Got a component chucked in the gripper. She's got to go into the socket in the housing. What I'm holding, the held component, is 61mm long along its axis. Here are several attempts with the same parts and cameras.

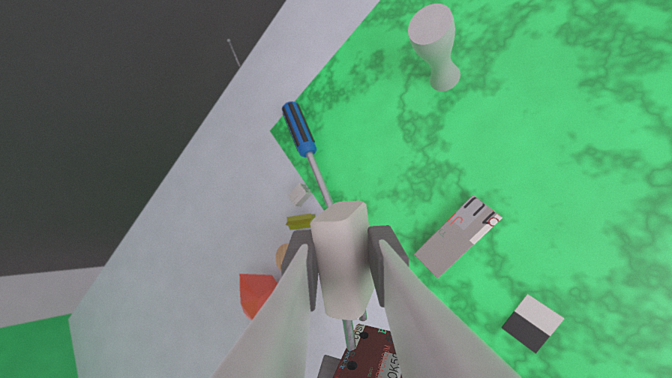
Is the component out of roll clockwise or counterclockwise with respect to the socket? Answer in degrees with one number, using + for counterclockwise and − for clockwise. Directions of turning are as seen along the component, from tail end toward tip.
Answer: 1
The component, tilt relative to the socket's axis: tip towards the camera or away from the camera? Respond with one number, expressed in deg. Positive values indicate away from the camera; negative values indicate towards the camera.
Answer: -2
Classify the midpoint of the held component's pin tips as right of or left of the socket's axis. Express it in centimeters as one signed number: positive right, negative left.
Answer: 0.0
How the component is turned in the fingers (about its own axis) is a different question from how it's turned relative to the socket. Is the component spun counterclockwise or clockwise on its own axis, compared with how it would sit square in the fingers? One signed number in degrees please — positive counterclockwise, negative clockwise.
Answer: -22
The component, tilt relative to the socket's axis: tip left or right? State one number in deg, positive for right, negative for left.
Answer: 5

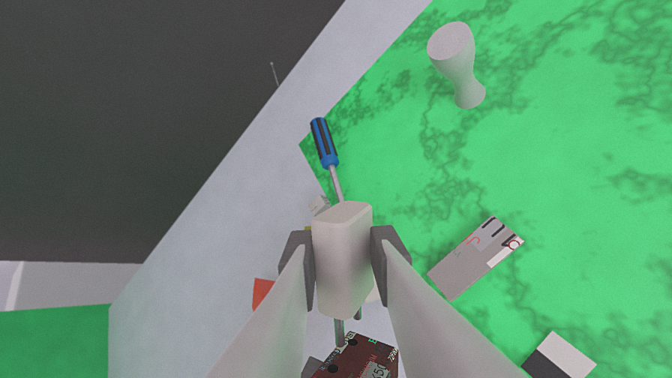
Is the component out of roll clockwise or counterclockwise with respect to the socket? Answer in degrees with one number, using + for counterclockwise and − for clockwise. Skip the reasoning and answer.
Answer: 2
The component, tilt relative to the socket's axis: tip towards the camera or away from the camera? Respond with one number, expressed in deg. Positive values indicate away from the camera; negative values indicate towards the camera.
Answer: 5
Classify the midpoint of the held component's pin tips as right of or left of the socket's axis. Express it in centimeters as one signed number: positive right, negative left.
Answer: 0.3
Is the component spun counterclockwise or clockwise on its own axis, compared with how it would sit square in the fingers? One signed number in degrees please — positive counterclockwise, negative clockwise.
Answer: -30
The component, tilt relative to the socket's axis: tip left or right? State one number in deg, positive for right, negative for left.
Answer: 2

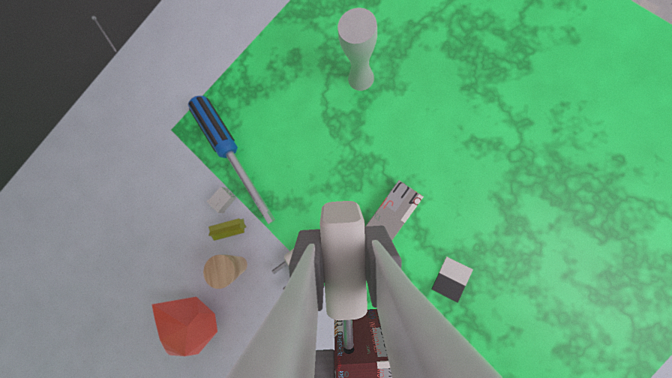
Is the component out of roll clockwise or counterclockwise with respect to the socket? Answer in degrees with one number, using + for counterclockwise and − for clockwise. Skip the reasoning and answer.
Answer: 0
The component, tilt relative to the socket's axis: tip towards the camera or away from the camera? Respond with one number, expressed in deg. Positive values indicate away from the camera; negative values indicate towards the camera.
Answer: 0
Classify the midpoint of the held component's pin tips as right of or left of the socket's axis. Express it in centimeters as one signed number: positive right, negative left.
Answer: 0.0
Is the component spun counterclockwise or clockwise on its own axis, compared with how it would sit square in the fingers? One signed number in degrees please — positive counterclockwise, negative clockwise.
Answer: 0
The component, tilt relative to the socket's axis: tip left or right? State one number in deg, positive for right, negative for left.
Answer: 0

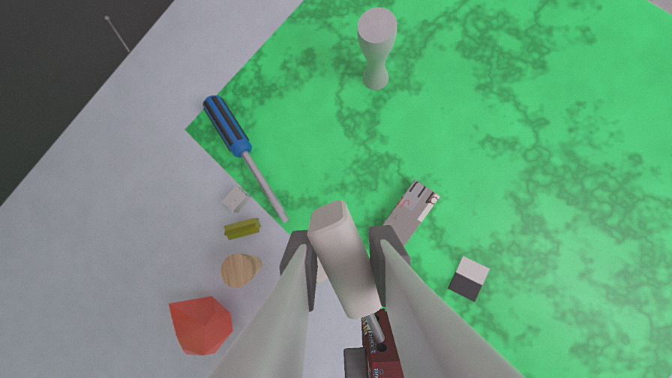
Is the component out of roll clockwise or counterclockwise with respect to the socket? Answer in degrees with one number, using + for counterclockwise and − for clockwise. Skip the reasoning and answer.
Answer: 0
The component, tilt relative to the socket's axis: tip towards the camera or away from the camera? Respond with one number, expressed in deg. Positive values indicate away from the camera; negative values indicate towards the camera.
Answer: 3
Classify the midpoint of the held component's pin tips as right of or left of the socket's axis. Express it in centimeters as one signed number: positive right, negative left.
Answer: 0.0
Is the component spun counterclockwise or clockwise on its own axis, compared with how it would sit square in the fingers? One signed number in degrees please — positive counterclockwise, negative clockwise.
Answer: 0
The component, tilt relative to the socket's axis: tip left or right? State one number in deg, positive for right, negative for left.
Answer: 20

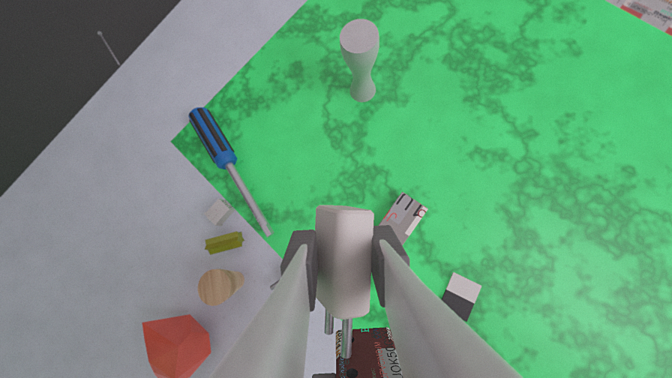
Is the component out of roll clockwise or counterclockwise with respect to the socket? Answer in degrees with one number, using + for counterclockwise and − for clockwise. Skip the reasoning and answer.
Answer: 23
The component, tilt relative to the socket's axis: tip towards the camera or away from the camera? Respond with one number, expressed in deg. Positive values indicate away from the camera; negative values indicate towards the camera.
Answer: -10
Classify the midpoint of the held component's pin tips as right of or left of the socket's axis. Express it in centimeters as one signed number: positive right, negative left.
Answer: -0.6
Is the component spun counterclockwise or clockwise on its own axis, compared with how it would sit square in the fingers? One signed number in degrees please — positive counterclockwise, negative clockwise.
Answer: 23
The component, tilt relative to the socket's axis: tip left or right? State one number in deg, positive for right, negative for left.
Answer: -6

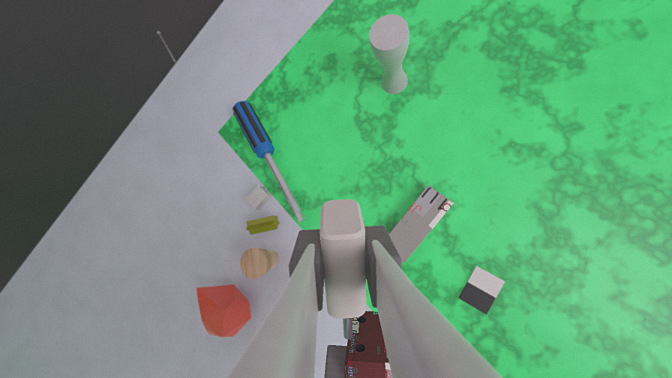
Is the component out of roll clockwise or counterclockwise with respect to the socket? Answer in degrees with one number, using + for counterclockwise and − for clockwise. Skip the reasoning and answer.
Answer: 9
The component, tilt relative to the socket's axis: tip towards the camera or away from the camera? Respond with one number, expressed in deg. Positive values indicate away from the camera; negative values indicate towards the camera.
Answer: 10
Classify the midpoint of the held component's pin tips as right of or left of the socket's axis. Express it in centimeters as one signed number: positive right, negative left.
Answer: -0.7
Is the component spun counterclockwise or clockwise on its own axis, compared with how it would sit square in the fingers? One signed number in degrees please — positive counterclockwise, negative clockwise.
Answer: 0
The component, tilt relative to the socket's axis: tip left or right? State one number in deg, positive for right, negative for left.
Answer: 0

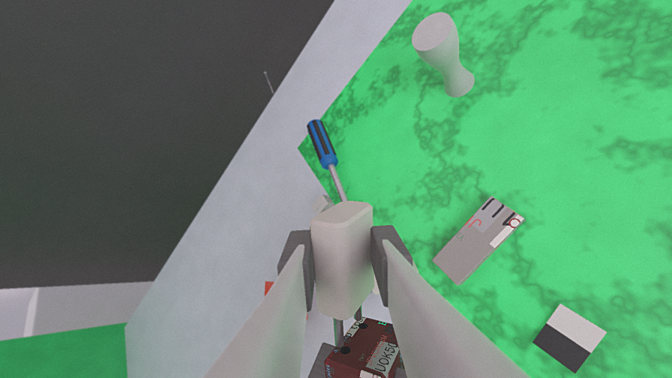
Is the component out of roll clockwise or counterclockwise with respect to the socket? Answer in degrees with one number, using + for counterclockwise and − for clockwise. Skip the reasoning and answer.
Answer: 0
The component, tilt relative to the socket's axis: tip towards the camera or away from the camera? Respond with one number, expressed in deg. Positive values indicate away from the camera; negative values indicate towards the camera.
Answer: 6
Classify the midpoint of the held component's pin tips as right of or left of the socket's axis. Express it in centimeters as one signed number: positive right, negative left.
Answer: -0.2
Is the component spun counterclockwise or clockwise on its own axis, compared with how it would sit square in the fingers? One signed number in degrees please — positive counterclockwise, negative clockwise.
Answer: -31
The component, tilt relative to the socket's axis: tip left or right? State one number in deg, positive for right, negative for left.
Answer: -2

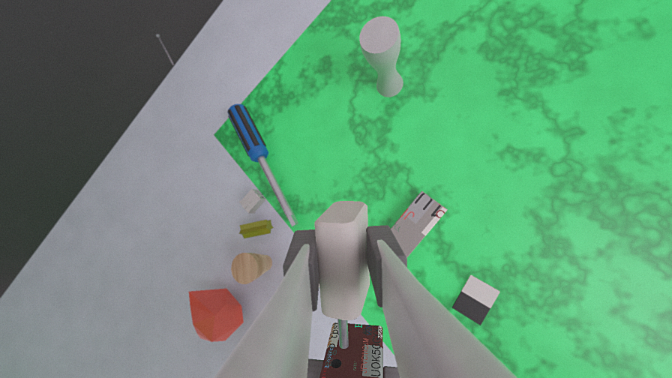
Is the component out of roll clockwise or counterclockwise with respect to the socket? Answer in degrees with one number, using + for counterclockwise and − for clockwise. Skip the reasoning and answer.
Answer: -7
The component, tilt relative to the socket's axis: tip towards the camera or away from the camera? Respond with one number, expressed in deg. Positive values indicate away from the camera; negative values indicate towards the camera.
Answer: 0
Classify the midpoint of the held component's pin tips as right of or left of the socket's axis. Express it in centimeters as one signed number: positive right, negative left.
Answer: 0.5
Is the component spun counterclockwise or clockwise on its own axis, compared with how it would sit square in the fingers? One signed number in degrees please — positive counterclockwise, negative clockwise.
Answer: -17
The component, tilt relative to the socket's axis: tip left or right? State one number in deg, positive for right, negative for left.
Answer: 0
